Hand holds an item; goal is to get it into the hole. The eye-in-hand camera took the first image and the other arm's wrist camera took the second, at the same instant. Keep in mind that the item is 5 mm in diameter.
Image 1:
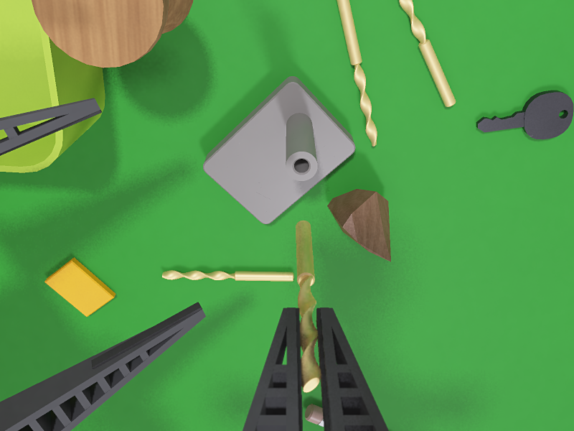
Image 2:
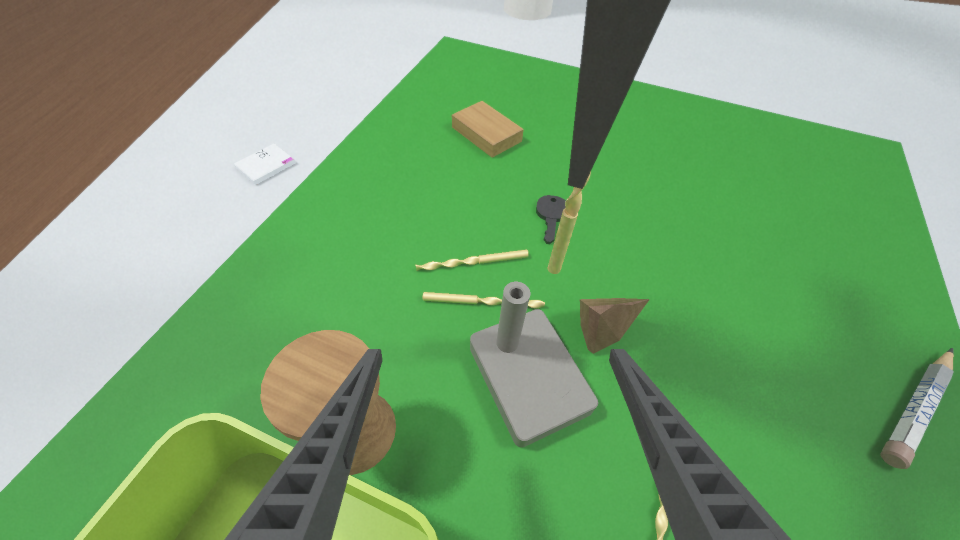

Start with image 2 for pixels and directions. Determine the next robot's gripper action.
Shift the item 12.1 mm to the left and 0.7 mm further from the camera. Then push it straight in.
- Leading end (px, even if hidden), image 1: (303, 226)
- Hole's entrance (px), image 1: (301, 166)
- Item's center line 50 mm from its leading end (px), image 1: (308, 325)
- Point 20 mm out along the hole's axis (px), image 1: (303, 190)
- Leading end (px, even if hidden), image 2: (553, 269)
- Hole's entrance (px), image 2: (516, 292)
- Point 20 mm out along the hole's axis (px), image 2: (522, 264)
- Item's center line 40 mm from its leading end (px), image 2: (576, 191)
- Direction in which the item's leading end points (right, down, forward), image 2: [-0.04, 0.60, 0.80]
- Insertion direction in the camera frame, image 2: [-0.04, 0.60, 0.80]
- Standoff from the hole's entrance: 22.0 mm
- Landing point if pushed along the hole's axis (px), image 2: (544, 300)
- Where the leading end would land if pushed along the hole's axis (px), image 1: (301, 197)
